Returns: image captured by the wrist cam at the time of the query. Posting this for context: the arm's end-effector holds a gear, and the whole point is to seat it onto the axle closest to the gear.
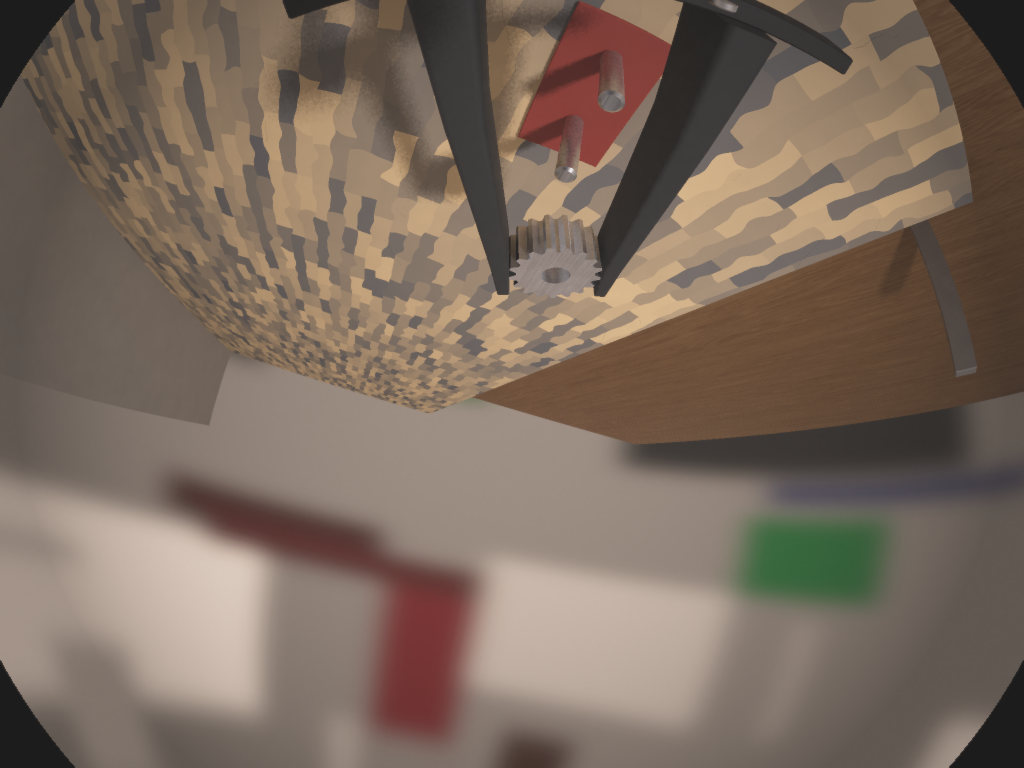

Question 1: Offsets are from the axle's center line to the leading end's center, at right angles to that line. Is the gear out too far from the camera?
No

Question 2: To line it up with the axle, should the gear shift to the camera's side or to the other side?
the other side

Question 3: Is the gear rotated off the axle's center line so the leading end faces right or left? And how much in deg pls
left, 11°

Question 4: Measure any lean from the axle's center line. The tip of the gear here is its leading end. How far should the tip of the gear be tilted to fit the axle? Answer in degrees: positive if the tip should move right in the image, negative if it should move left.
+11°

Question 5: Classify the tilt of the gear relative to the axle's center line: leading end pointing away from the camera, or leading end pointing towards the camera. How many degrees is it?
0°
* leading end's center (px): (553, 243)
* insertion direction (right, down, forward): [0.19, -0.94, 0.27]
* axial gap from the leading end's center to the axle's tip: 47.7 mm
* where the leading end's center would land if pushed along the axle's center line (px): (565, 174)
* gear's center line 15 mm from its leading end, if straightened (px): (548, 271)
